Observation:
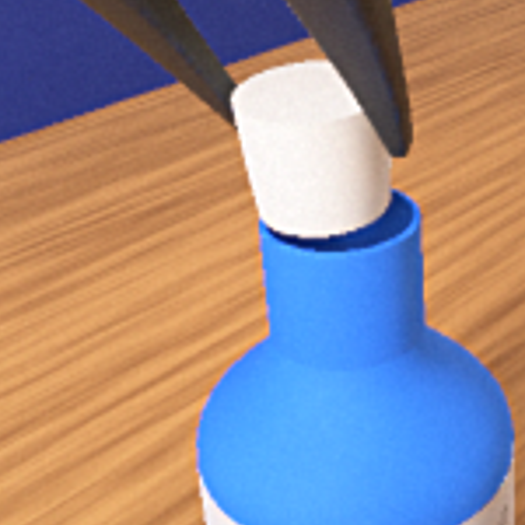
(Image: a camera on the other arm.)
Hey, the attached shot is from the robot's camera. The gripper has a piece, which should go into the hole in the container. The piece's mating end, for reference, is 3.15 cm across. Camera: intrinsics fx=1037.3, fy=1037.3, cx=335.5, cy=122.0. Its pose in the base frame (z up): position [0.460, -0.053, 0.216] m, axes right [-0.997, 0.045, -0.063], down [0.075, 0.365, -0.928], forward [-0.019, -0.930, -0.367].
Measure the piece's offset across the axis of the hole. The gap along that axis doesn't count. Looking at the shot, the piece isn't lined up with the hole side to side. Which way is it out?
Left

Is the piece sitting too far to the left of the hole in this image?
Yes

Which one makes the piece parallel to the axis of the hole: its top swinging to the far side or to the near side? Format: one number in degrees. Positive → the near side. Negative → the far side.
-3

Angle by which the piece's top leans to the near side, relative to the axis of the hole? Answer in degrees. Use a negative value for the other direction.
3

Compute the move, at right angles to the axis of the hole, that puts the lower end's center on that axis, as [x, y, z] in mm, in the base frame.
[-3.2, 2.7, 0.0]

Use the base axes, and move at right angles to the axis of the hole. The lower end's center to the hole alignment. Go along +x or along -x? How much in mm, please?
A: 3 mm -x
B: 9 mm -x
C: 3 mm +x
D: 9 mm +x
A

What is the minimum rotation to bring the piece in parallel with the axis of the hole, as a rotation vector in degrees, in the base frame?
[3, -2, 0]

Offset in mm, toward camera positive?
-3 mm
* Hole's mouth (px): (339, 215)
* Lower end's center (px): (324, 202)
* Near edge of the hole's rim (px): (342, 251)
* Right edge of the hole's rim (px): (414, 210)
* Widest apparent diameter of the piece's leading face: 131 px
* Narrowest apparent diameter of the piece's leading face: 63 px
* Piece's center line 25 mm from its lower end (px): (312, 96)
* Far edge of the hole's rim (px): (337, 184)
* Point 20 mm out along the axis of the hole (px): (333, 129)
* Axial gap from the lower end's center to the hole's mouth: 2 mm
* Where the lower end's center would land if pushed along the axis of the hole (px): (324, 211)
